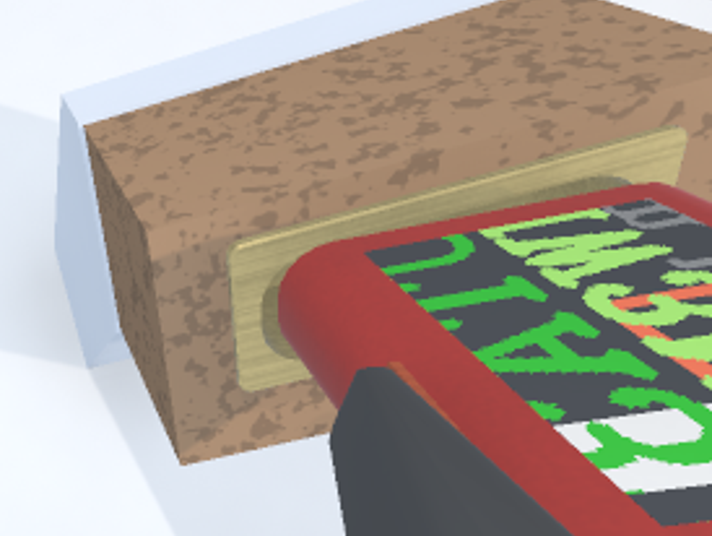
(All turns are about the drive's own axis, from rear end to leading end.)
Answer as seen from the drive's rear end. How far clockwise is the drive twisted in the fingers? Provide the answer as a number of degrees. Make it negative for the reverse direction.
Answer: -15

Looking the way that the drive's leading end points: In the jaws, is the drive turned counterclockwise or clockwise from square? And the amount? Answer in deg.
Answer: Counterclockwise, 15°
